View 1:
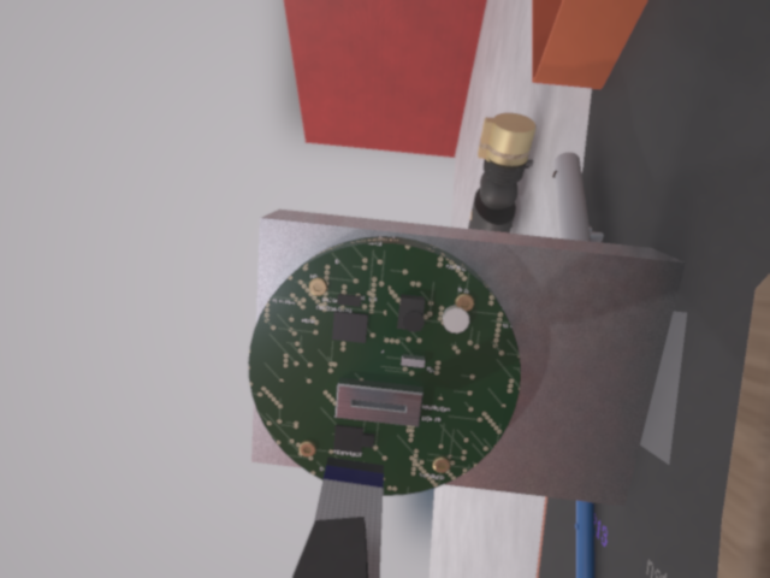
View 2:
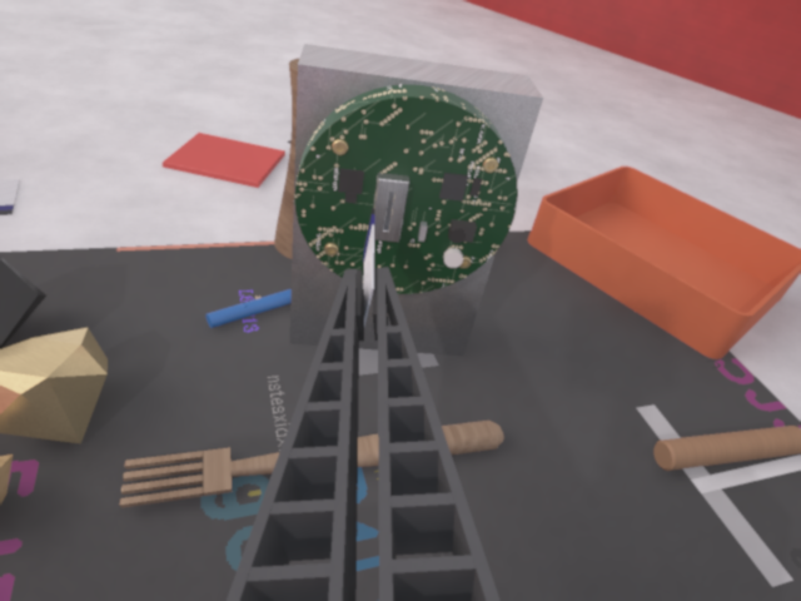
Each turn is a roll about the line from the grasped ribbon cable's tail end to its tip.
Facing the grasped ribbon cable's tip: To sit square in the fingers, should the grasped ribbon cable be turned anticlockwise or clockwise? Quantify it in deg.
14.2° clockwise

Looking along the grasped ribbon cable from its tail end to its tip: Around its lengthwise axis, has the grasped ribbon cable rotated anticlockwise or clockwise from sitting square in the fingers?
clockwise

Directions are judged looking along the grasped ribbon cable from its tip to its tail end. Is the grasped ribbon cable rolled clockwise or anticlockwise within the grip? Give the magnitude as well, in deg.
14.2° anticlockwise

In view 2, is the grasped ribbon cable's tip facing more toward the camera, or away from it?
away

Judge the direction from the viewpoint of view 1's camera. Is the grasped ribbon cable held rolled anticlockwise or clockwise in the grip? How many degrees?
14.2° clockwise
